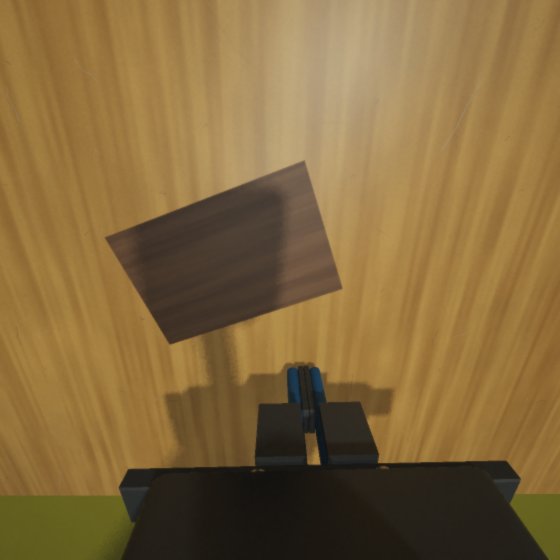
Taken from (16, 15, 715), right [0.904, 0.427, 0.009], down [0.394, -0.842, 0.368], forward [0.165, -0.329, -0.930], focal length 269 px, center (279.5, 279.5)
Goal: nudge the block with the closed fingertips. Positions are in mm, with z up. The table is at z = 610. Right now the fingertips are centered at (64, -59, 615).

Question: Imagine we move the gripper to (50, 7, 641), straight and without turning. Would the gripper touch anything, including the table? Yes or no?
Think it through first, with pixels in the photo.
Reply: Path of the gripper's tip: (303, 375) to (372, 256)
Height above the table: 5 mm to 31 mm
After 55 mm, a finger hits the block at (312, 298).
Answer: Yes
